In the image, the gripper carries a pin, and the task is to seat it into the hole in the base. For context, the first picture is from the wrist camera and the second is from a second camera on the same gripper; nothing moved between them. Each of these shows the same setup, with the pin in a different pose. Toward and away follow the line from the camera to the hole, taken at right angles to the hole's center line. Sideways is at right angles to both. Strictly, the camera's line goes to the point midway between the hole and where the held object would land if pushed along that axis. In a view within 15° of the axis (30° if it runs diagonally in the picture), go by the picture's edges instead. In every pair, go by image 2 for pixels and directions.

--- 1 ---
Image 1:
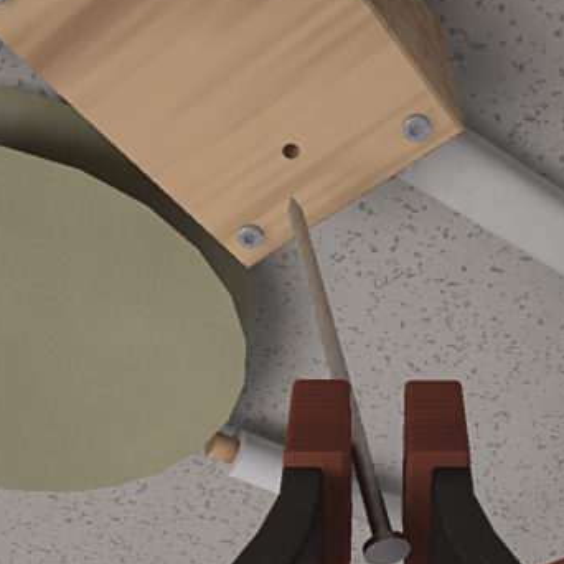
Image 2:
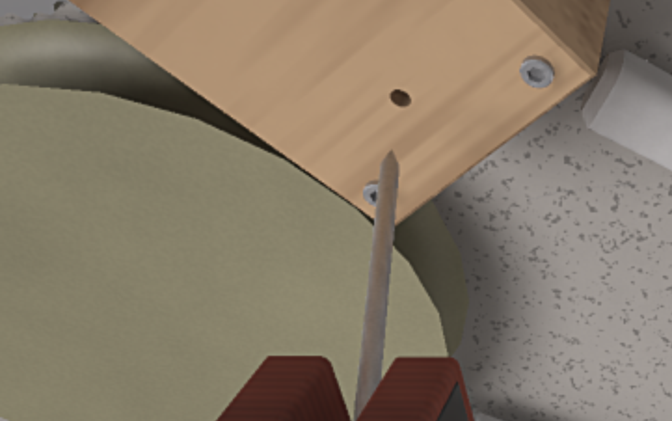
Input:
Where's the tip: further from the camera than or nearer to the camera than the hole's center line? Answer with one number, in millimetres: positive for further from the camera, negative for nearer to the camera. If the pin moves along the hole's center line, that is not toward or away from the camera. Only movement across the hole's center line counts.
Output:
2
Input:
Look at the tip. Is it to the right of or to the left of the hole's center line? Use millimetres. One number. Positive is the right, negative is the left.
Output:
1

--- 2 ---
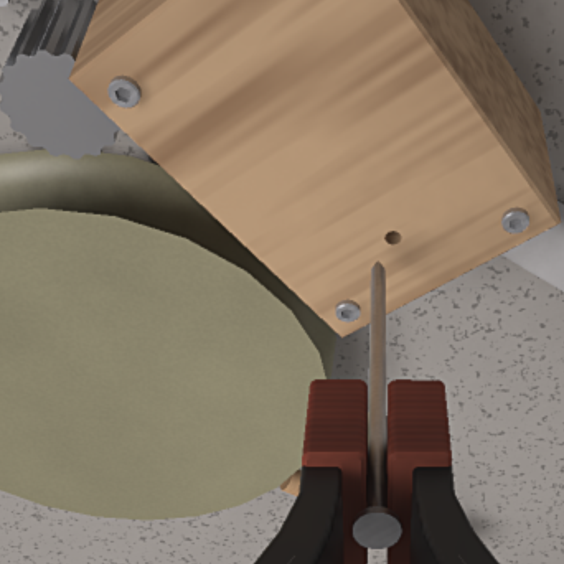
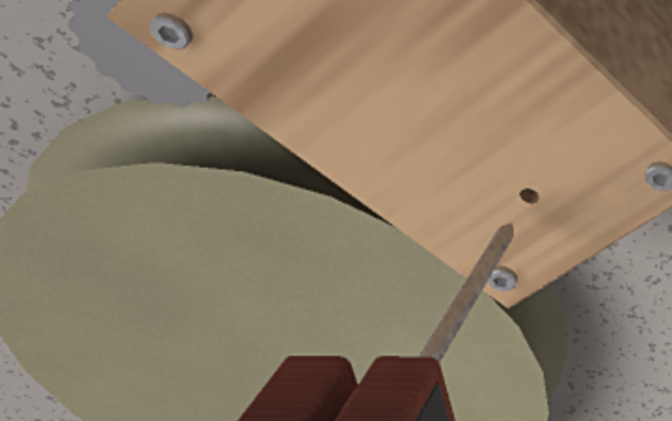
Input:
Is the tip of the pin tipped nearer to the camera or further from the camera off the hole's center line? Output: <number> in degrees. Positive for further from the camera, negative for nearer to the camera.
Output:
13.9
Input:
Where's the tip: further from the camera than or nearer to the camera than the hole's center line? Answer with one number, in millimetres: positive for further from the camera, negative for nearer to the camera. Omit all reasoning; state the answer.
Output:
3
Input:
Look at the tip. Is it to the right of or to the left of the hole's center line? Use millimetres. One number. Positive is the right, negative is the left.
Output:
-1

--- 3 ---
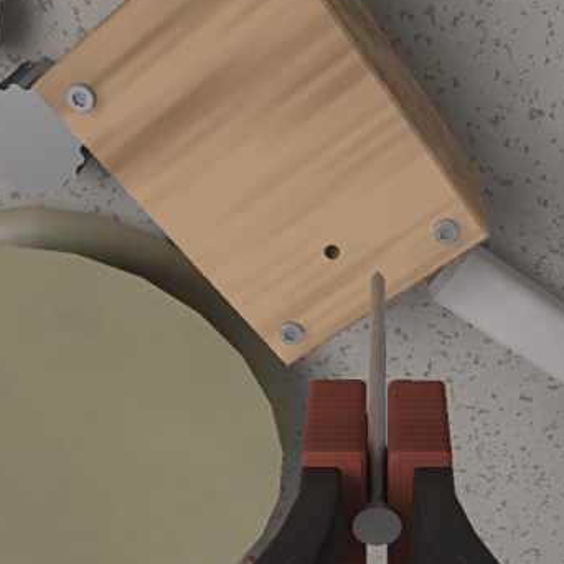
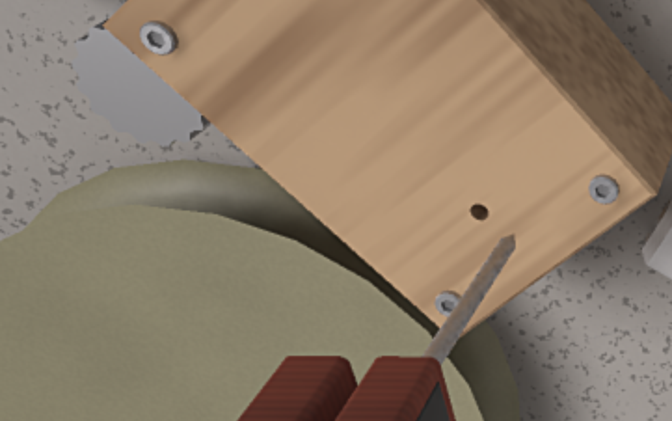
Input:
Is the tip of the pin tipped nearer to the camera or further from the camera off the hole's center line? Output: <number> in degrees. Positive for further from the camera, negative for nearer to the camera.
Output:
2.1
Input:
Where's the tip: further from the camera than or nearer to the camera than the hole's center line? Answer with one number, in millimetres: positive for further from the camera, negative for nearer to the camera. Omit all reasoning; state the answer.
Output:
-6
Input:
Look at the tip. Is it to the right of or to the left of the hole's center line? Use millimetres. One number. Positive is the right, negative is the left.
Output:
6

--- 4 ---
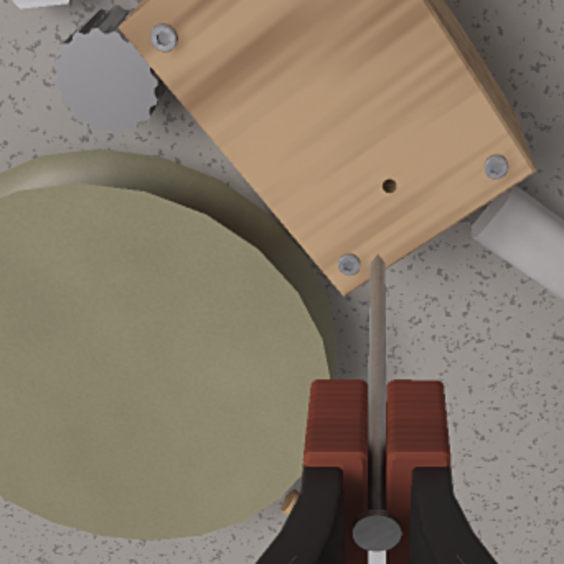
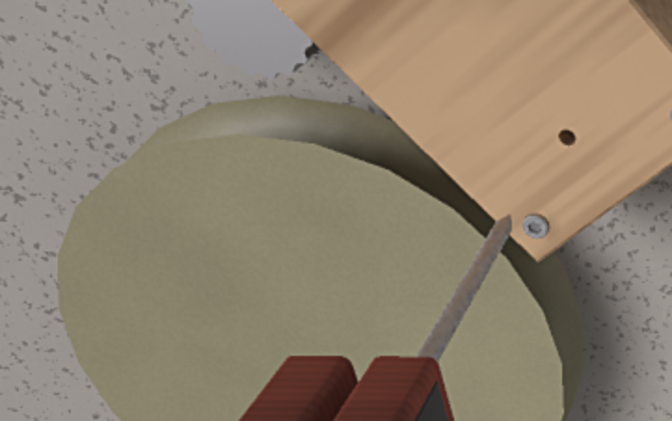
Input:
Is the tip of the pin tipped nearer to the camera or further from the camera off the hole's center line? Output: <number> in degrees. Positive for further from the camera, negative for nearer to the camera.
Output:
0.0
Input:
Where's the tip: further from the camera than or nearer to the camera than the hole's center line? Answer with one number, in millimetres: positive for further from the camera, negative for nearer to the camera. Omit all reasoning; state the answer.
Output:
1
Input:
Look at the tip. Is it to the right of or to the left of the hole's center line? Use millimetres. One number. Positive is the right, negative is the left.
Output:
-2
